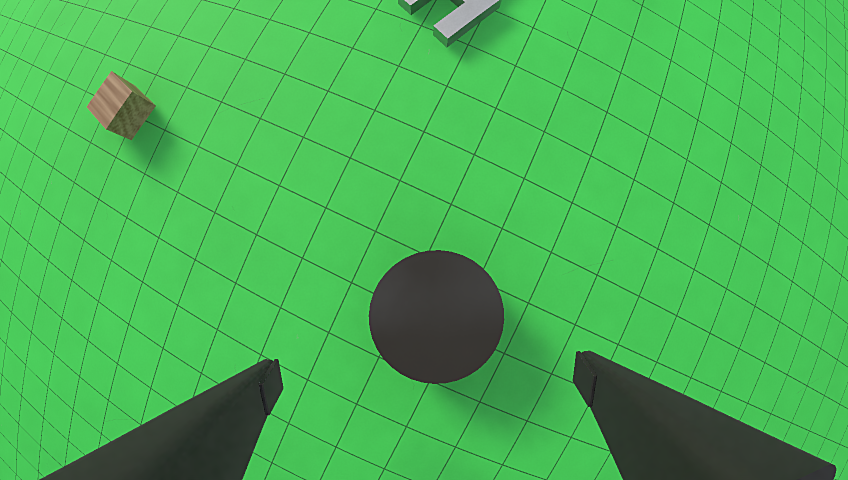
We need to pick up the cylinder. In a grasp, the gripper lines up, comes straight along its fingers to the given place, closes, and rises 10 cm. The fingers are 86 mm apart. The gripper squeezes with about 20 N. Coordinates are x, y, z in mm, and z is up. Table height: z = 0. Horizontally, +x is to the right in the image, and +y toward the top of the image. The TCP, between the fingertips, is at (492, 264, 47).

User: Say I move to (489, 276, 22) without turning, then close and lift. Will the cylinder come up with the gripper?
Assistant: Yes.
